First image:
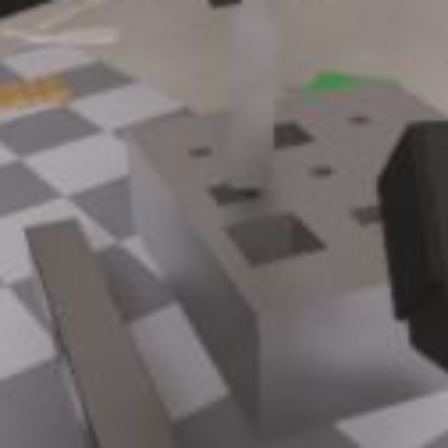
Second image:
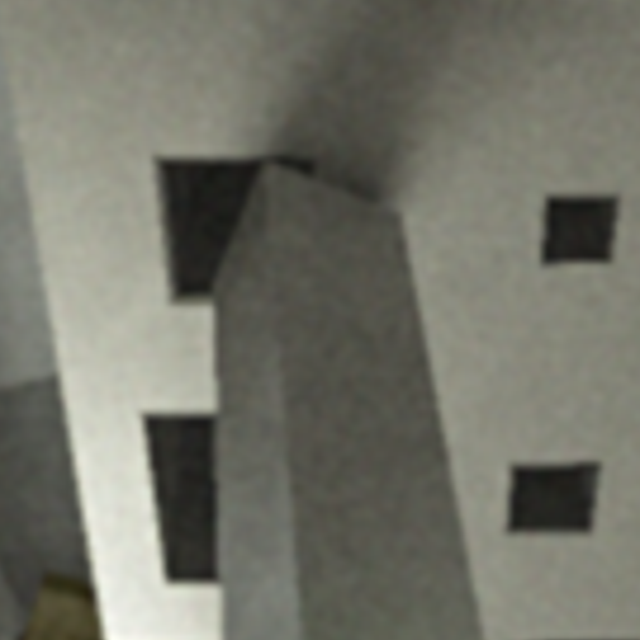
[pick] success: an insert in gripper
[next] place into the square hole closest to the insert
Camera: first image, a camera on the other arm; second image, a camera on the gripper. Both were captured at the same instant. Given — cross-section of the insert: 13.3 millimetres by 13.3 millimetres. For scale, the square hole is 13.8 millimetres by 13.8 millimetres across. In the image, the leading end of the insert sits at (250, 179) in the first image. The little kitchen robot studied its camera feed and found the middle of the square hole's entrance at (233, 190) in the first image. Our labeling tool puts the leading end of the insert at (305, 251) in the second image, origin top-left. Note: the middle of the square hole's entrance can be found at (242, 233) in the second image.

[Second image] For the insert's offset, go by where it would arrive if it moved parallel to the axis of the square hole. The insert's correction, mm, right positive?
-5.9 mm

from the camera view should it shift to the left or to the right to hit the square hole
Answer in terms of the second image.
to the left

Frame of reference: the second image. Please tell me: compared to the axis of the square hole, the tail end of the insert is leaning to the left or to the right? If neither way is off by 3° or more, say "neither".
Right

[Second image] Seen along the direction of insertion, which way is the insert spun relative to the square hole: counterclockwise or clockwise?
It's spun clockwise.

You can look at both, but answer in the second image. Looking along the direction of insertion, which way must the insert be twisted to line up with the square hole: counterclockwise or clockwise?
counterclockwise

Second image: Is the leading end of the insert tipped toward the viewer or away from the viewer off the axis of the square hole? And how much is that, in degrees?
Away, 1.7°

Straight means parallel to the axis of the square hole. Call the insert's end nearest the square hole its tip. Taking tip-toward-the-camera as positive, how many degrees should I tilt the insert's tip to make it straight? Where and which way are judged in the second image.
1.7 degrees
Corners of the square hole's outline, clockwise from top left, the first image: (205, 185), (244, 177), (261, 195), (221, 204)
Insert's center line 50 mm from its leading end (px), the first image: (256, 26)
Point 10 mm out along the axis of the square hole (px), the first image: (232, 163)
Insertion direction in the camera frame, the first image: [0.07, 0.87, 0.49]
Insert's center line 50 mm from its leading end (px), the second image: (342, 601)
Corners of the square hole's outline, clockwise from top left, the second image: (160, 163), (314, 161), (319, 299), (175, 300)
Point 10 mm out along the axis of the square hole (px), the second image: (238, 290)
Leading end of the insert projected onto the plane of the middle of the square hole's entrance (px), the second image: (306, 235)
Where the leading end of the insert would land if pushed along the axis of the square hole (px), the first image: (250, 187)
